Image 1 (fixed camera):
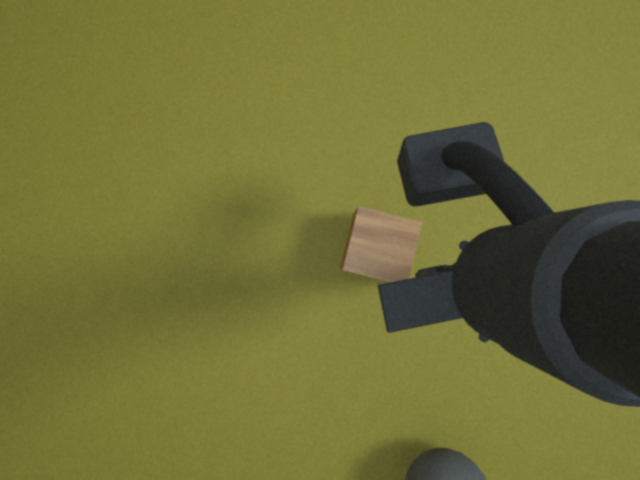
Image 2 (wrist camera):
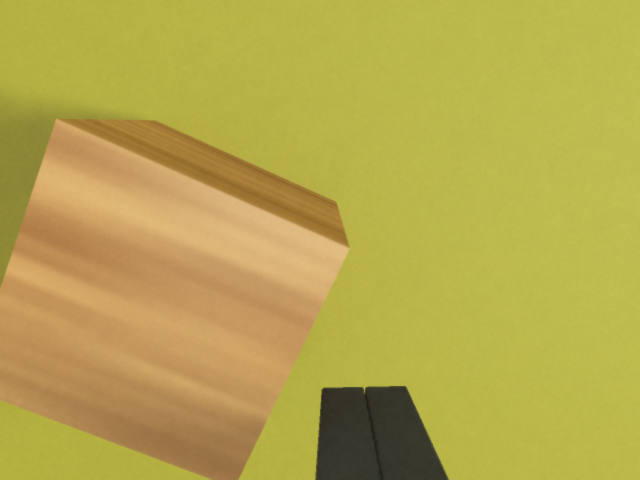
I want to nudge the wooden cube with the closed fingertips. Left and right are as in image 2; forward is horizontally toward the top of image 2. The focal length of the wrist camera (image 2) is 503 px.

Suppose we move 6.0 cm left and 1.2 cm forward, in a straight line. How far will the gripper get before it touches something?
About 1.2 cm
